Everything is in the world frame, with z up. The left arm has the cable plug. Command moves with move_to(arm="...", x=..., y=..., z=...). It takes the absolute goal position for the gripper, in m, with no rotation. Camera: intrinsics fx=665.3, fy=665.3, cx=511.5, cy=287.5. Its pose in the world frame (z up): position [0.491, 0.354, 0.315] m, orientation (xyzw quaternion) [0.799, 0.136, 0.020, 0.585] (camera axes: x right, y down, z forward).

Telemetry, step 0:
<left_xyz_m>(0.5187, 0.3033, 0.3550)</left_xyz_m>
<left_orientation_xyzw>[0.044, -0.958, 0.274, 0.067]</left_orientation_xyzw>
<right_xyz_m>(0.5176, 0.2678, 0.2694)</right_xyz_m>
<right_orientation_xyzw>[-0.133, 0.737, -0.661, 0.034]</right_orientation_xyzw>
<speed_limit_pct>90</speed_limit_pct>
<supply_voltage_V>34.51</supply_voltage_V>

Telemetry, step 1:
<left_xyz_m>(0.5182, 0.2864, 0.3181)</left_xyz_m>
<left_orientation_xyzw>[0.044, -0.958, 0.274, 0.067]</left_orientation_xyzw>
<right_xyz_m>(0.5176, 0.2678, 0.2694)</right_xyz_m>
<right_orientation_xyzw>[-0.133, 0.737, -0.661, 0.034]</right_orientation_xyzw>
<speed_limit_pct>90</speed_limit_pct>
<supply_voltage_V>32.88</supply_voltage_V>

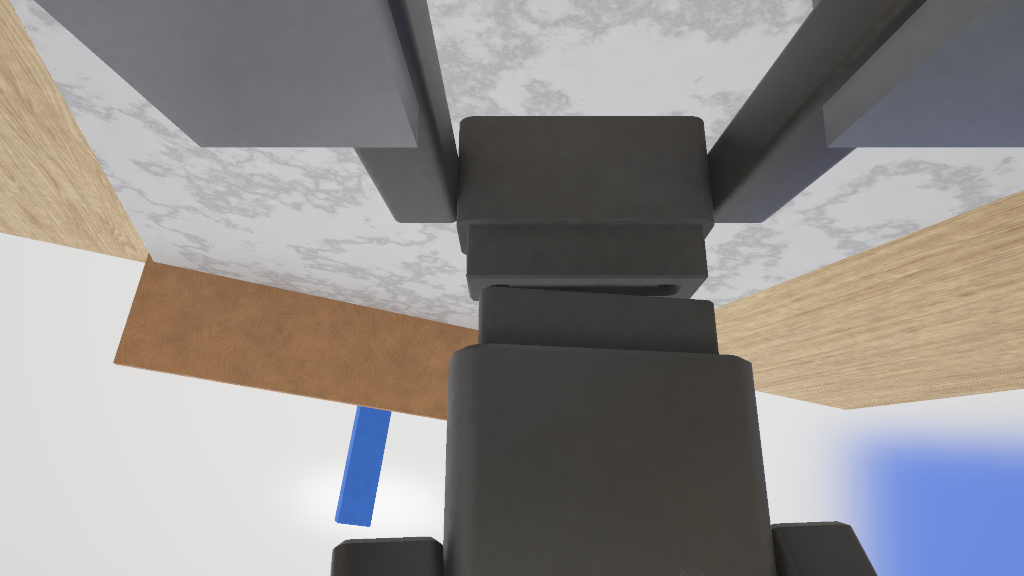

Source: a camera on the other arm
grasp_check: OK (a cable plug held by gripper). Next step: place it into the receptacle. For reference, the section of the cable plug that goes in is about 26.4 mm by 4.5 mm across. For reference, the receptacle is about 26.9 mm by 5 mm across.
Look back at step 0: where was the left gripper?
(0.5187, 0.3033, 0.3550)
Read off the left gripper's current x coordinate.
0.5182 m
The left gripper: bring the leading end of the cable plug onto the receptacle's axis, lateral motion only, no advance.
move_to(arm="left", x=0.5232, y=0.2686, z=0.3181)
